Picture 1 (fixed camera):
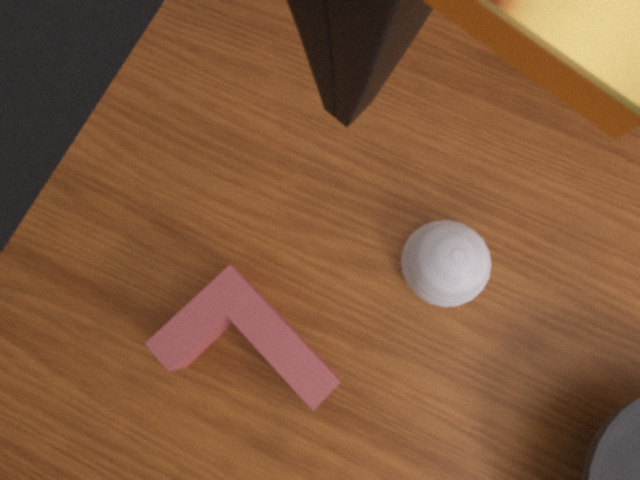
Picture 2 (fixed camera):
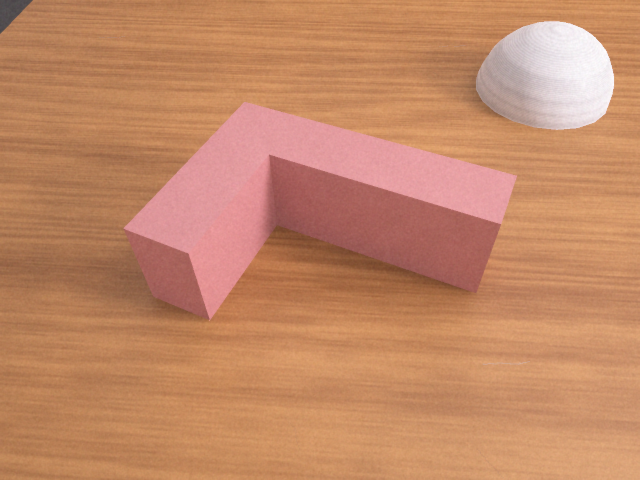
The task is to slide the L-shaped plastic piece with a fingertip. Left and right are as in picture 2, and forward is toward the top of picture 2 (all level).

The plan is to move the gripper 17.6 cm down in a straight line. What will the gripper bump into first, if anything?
The table
